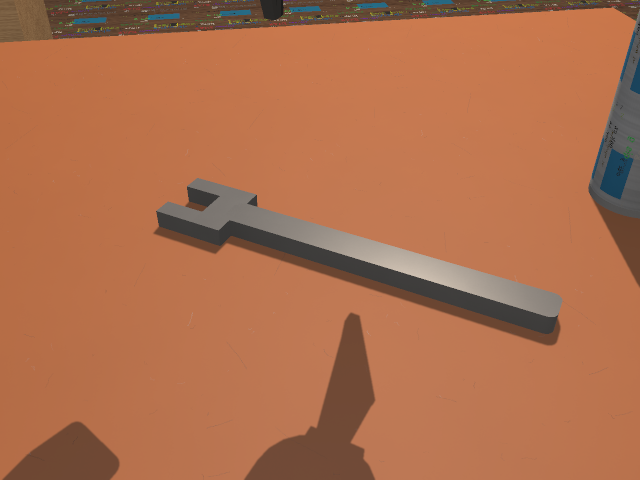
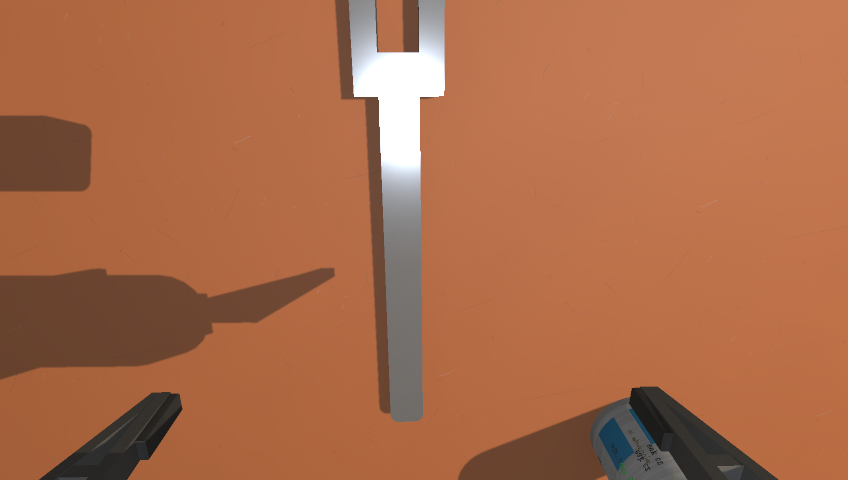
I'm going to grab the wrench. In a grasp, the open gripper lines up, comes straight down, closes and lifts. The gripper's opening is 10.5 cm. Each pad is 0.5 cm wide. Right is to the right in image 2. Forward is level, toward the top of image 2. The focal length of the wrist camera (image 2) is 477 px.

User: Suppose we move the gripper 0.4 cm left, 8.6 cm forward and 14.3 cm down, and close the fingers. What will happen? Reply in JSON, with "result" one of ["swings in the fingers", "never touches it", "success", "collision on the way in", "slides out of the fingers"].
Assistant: {"result": "swings in the fingers"}
